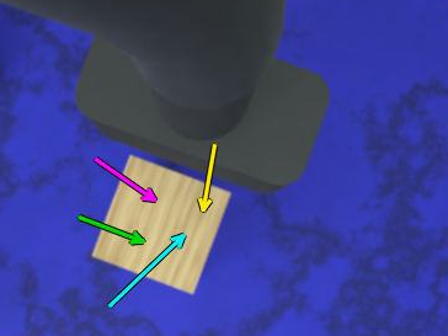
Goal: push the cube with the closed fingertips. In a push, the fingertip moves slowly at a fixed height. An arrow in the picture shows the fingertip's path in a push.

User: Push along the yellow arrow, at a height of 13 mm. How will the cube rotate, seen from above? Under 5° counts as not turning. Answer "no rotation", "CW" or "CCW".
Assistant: CW
